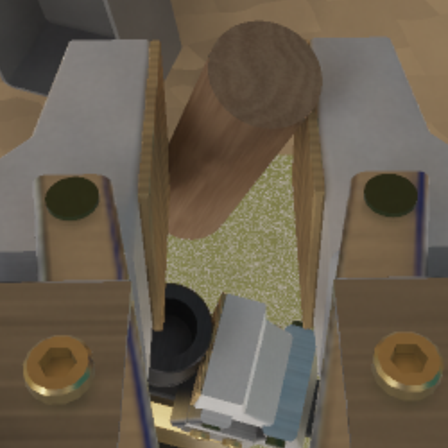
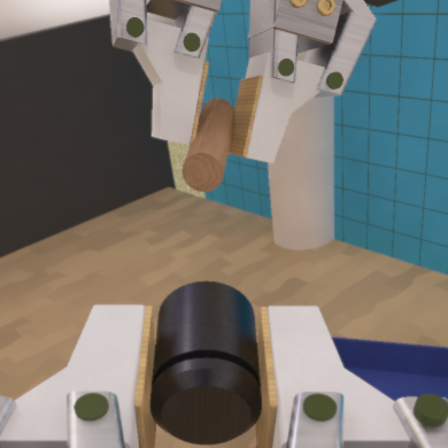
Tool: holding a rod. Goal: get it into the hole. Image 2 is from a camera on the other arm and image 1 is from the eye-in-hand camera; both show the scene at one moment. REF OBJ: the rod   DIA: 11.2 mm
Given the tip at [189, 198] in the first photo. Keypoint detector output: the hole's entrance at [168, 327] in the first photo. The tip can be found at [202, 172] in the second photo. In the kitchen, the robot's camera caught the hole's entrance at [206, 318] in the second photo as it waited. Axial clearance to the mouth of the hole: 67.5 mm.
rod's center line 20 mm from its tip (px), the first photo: [220, 148]
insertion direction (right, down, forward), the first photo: [-0.10, 0.38, 0.92]
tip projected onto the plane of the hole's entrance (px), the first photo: [168, 301]
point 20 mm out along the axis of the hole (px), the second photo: [206, 257]
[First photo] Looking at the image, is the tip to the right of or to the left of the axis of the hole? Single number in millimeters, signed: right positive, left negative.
0
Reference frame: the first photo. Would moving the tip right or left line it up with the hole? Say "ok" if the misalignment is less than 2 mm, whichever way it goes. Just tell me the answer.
ok
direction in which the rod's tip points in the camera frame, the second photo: [-0.10, 0.67, -0.73]
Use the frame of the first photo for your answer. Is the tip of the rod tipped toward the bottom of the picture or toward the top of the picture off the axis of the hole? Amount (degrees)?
0°
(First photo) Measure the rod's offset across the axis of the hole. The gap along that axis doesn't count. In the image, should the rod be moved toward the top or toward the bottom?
Bottom
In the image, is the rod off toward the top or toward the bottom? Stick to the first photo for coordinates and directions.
Top
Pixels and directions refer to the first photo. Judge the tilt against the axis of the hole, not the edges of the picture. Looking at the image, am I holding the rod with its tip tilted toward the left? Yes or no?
Yes
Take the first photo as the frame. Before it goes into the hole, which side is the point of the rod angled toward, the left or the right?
It's angled toward the left.
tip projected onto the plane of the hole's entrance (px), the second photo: [200, 338]
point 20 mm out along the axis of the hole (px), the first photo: [172, 307]
